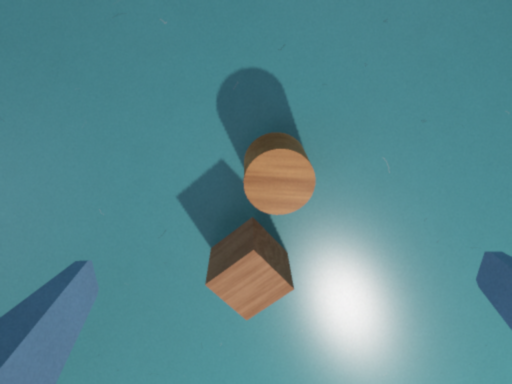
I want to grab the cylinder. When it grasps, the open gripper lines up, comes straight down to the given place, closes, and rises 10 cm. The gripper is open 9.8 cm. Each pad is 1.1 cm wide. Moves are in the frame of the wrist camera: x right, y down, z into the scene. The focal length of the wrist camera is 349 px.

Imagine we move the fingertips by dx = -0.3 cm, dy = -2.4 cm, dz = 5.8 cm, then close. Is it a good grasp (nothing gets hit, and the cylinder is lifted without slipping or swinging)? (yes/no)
no

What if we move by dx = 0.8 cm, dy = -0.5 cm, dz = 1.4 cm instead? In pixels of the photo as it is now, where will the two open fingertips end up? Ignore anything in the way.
(144, 245) and (476, 238)

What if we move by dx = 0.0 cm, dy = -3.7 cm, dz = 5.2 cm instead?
(155, 151) and (397, 147)

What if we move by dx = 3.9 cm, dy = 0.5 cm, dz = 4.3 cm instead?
(253, 260) and (511, 254)

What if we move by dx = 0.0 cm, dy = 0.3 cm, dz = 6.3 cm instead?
(162, 247) and (387, 242)

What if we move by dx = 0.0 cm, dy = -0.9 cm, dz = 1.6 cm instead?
(120, 232) and (446, 225)

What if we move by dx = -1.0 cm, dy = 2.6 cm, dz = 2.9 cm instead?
(106, 332) and (396, 324)

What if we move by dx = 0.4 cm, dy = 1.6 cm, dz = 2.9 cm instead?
(148, 302) and (439, 295)

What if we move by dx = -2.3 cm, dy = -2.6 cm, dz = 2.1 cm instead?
(52, 173) and (365, 168)
